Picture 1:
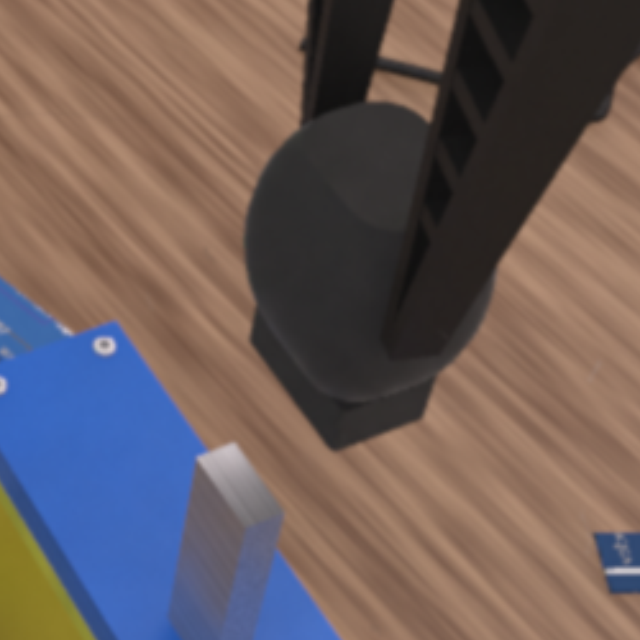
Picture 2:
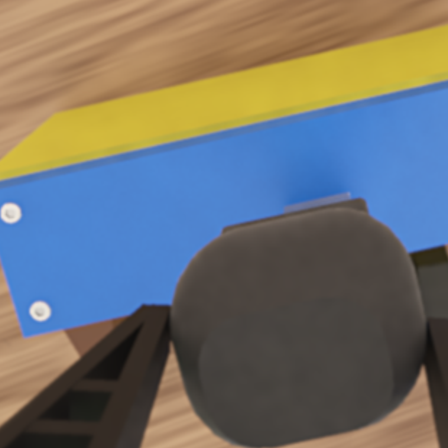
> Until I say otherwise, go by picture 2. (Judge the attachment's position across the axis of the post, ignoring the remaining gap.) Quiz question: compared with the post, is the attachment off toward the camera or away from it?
Toward it
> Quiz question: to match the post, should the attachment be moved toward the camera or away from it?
Away from it
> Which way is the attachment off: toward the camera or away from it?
Toward the camera, 12 mm.
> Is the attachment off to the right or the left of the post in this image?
The left
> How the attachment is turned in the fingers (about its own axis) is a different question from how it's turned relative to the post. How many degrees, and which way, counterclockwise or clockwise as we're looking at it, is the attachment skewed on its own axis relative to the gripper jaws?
16 degrees counterclockwise
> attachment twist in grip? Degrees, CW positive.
-16°
